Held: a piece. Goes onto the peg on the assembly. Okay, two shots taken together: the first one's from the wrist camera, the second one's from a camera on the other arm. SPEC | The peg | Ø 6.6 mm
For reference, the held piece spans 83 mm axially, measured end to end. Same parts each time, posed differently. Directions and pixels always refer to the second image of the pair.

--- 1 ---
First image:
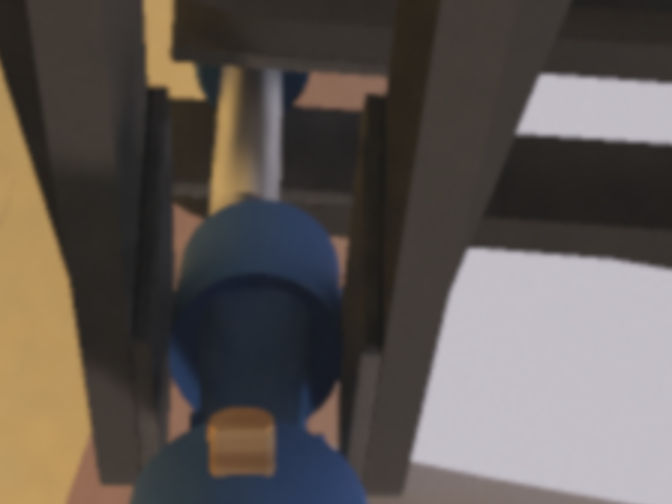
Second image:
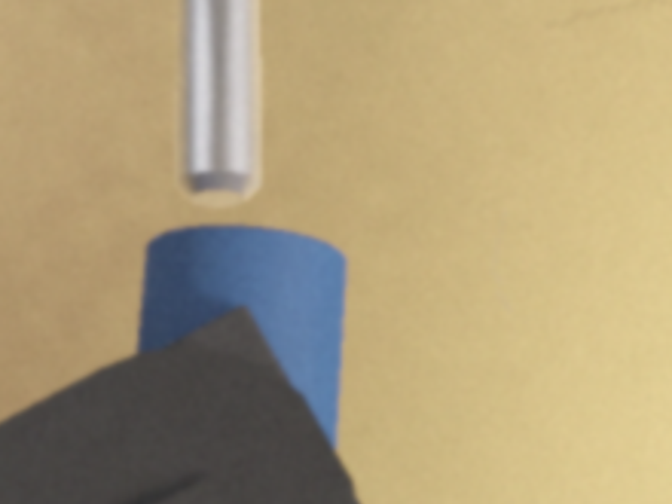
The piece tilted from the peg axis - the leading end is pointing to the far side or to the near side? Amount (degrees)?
0 degrees
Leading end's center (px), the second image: (246, 251)
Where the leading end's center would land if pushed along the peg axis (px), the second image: (246, 191)
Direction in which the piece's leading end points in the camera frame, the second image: [0.08, -0.94, 0.33]

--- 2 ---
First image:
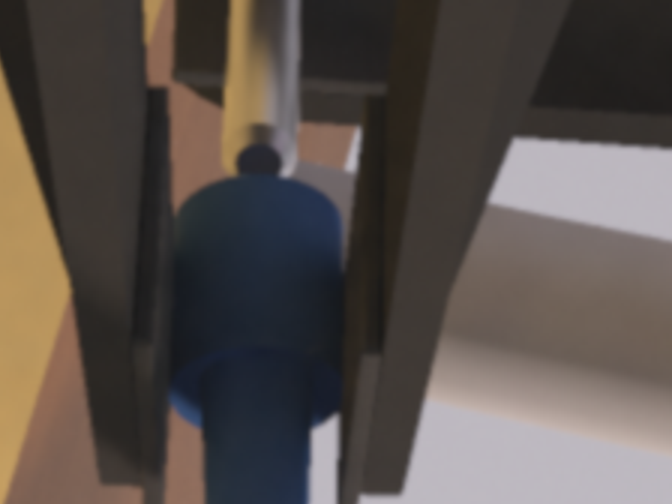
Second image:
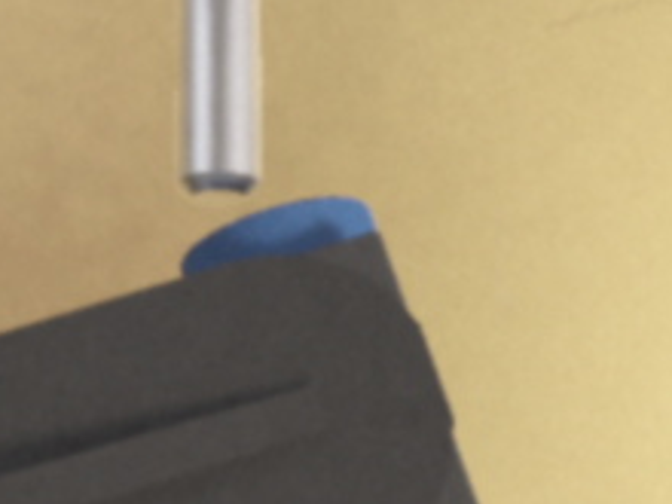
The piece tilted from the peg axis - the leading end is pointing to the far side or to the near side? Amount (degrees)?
2 degrees to the far side
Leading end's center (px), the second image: (273, 237)
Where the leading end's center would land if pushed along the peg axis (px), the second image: (273, 197)
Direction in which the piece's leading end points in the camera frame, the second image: [-0.28, -0.89, 0.37]
